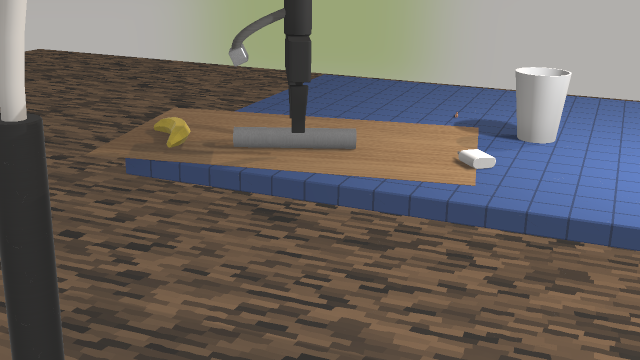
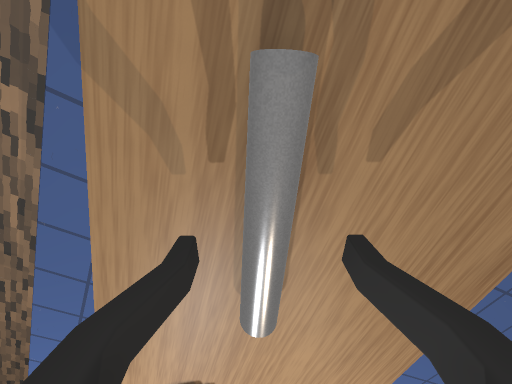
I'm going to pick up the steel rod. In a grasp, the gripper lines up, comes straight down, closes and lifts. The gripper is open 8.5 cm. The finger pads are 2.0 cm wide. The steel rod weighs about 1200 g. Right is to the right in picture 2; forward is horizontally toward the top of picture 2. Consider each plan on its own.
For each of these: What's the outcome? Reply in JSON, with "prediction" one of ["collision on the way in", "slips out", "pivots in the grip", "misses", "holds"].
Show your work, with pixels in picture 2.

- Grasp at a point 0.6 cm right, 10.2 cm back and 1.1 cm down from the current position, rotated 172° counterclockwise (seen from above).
Open fingertips: [222, 333] and [323, 340]
Their height above the table: 2.6 cm
Way in: clear.
The fingers overlap it by 0.5 cm from their tips.
They meet a corner or a slope.
That's too steep for friction to hold.
Answer: {"prediction": "slips out"}

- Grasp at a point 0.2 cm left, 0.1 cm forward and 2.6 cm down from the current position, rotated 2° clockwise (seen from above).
Open fingertips: [203, 221] and [327, 223]
Their height above the table: 1.1 cm
Way in: clear.
The fingers overlap it by 2.1 cm from their tips.
Width at the pads: 3.1 cm
Once gripped, the pads press on it head-on.
Weight: about 1200 g
Center of mass: [267, 224], 0.2 cm horizontally from the middle of where it's gripped
The pads can hold that.
Answer: {"prediction": "holds"}
